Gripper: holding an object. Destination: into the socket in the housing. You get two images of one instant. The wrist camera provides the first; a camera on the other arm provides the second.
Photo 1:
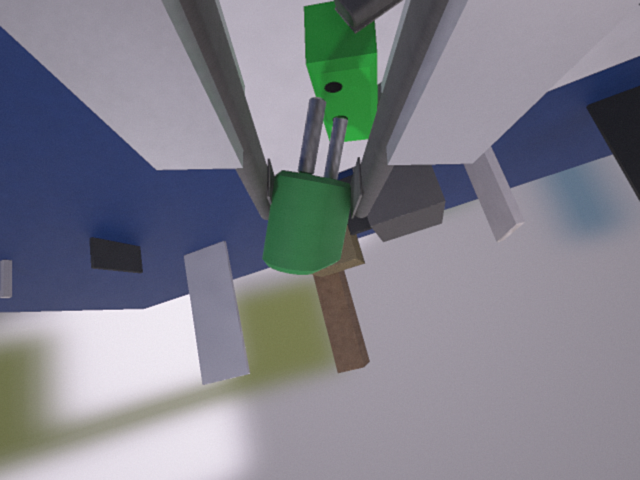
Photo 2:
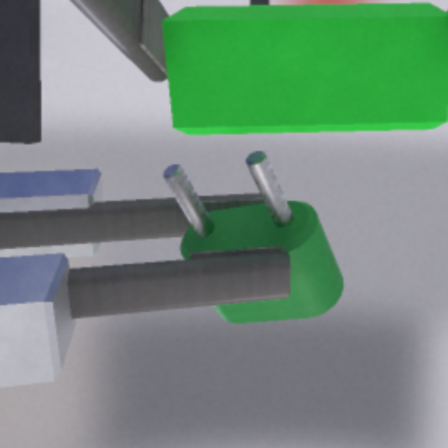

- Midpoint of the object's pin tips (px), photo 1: (330, 109)
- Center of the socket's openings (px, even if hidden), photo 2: (283, 114)
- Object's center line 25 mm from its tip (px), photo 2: (254, 244)
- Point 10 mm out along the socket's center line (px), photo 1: (338, 133)
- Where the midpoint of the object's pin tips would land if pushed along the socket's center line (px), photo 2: (208, 115)

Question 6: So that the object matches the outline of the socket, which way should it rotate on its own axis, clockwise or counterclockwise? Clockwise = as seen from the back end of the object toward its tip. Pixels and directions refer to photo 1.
Clockwise

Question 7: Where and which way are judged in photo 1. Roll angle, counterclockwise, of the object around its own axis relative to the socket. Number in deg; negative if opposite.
+11
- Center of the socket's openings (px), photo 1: (337, 104)
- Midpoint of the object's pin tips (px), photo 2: (212, 163)

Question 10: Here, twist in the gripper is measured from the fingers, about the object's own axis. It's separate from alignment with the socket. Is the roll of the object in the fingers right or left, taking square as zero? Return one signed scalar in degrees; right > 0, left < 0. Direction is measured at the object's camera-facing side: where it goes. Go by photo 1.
-23

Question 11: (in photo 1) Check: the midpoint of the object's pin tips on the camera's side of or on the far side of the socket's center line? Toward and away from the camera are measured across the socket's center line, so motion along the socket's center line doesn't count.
Camera's side

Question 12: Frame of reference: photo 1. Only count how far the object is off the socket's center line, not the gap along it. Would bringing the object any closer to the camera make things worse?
Yes
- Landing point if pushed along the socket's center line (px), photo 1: (329, 76)
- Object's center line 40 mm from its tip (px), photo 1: (306, 248)

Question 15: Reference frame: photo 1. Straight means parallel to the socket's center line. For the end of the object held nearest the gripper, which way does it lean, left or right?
left
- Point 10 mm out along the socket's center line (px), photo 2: (284, 161)

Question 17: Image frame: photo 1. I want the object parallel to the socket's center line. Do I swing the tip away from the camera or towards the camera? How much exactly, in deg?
Away, 18 degrees

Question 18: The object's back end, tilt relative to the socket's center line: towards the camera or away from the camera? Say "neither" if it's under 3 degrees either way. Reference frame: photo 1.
Away
